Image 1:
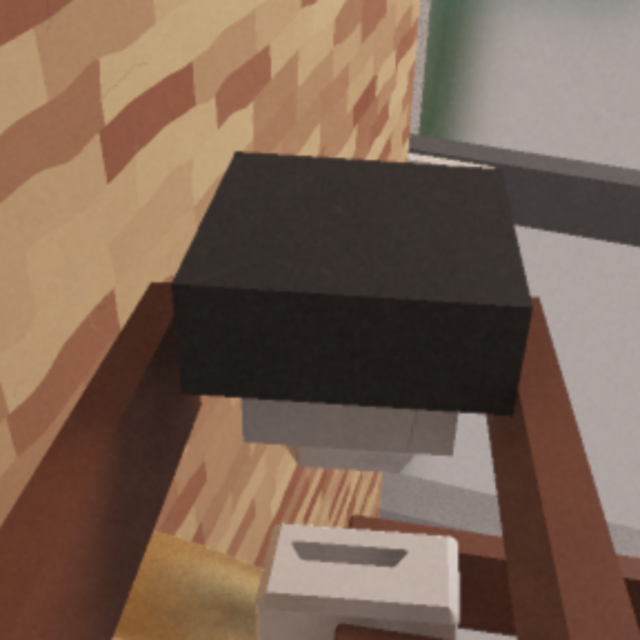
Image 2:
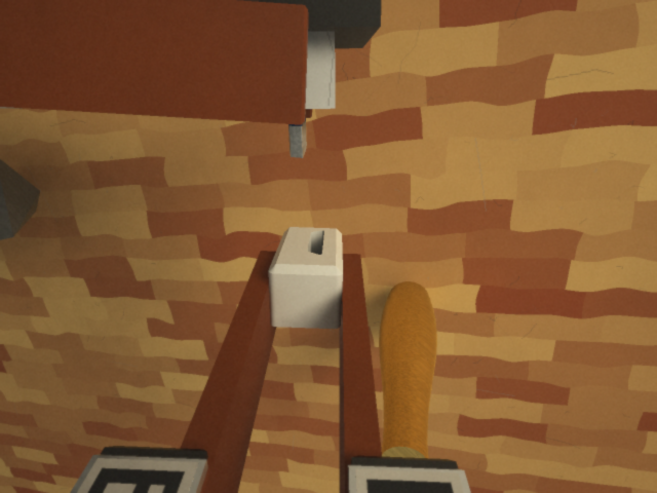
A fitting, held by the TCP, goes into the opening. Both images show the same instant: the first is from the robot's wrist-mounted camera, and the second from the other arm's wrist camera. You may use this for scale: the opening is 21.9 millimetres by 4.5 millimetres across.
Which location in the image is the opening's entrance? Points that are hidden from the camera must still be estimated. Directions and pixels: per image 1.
(348, 554)
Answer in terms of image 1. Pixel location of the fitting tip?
(349, 462)
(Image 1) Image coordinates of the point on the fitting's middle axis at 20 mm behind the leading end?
(354, 363)
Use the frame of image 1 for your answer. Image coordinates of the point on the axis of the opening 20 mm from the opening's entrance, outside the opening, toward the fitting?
(351, 472)
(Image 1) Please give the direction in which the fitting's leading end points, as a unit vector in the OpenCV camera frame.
[-0.05, 0.85, 0.53]
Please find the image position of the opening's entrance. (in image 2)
(316, 241)
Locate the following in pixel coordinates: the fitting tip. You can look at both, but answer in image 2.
(298, 152)
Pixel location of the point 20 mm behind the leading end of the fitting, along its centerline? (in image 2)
(295, 76)
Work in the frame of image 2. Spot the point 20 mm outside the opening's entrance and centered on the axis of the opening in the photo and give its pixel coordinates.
(317, 177)
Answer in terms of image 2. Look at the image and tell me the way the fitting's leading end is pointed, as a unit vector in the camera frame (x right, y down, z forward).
[0.01, 0.93, 0.38]
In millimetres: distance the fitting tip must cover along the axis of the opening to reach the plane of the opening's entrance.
27.0 mm
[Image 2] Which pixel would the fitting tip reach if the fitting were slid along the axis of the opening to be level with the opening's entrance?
(298, 240)
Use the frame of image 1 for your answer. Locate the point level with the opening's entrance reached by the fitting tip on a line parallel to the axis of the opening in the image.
(346, 577)
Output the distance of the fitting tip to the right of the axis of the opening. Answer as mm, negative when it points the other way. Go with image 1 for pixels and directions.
-0.3
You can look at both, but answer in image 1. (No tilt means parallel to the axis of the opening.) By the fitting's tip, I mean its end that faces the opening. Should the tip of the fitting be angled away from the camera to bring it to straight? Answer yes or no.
no
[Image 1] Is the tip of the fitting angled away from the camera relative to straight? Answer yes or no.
yes
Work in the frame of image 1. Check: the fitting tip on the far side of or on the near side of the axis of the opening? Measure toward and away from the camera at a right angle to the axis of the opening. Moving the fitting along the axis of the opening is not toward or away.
near side
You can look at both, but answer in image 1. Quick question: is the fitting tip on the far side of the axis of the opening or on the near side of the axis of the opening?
near side
